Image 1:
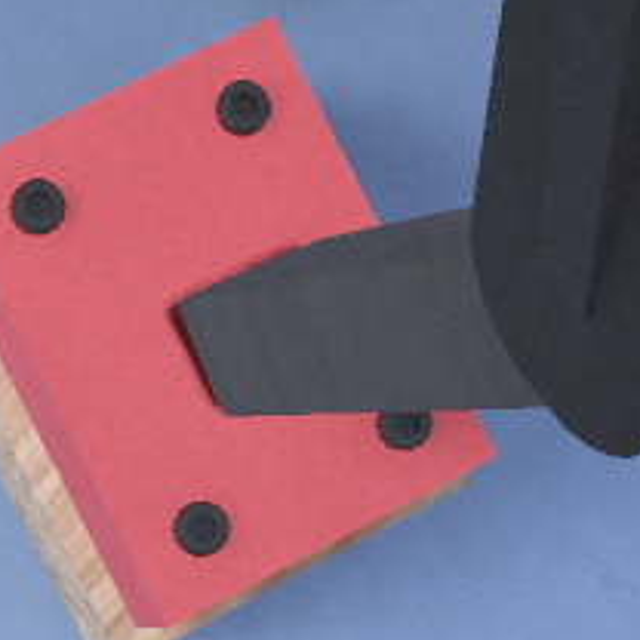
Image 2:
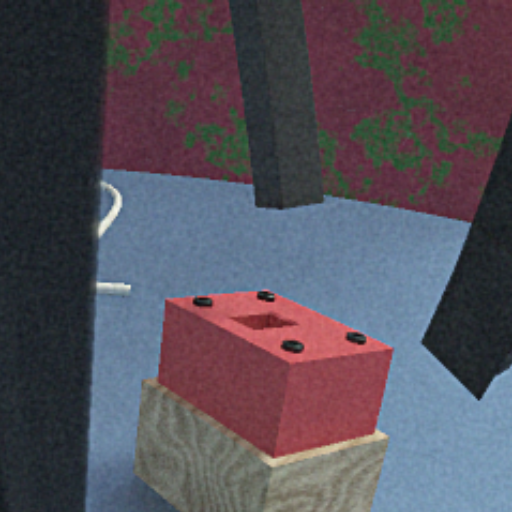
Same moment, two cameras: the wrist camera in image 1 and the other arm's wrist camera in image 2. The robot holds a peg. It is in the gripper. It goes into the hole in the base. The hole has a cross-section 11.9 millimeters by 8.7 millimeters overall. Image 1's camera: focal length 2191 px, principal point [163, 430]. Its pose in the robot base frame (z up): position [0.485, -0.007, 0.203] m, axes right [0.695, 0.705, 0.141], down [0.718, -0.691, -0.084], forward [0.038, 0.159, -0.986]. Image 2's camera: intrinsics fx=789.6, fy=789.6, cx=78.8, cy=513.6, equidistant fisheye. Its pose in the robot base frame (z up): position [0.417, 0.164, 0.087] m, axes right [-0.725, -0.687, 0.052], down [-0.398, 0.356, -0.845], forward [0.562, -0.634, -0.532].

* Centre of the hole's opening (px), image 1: [261, 324]
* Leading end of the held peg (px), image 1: [276, 326]
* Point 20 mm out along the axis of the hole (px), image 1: [316, 284]
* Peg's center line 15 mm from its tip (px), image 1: [377, 313]
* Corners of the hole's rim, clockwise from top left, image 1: [165, 307], [303, 238], [355, 340], [218, 410]
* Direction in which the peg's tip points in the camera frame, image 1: [-0.34, 0.00, 0.94]
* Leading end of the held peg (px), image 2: [290, 204]
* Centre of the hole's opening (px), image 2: [262, 319]
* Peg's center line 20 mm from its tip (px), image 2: [279, 103]
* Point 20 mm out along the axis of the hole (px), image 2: [276, 222]
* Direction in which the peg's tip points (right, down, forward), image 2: [0.16, 0.87, 0.47]
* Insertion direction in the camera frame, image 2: [-0.05, 0.85, 0.53]
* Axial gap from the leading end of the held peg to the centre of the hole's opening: 23.2 mm
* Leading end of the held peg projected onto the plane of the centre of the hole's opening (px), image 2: [274, 315]
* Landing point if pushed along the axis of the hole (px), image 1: [217, 367]
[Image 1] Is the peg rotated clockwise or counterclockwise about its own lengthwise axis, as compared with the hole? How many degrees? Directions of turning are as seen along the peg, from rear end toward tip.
3 deg clockwise
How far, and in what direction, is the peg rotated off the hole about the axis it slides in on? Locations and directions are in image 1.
3 degrees clockwise
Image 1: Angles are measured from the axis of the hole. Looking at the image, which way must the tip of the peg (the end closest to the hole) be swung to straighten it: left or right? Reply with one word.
right
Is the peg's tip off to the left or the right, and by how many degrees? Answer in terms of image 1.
The left, 12°
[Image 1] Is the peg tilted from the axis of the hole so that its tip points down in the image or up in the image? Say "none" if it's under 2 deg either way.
Up
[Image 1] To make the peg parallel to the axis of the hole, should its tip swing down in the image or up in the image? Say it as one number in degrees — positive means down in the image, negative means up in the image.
4
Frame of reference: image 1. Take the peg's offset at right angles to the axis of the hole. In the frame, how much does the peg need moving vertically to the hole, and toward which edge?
3.3 mm, toward the top edge
